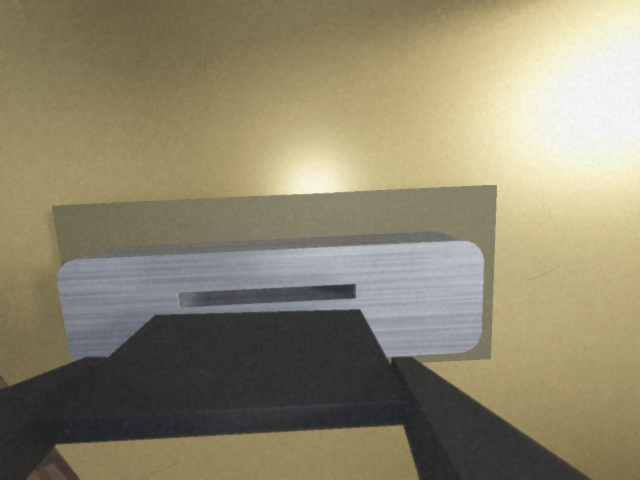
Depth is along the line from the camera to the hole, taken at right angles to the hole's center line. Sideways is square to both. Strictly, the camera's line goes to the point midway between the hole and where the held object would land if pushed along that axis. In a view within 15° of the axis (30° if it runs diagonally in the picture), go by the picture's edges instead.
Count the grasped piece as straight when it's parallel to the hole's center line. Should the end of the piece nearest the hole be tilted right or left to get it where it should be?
right

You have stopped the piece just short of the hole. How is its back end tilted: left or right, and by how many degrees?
Right, 3.2°

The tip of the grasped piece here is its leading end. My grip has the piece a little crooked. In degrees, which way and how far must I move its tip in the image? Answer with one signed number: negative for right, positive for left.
-3.2°

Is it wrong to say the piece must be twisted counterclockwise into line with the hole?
No

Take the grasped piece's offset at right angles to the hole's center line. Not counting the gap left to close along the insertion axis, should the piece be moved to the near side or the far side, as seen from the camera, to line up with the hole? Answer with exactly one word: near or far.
near

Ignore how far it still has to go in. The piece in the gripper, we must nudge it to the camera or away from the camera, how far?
To the camera, 2 mm.

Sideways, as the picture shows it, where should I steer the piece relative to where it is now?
Further left
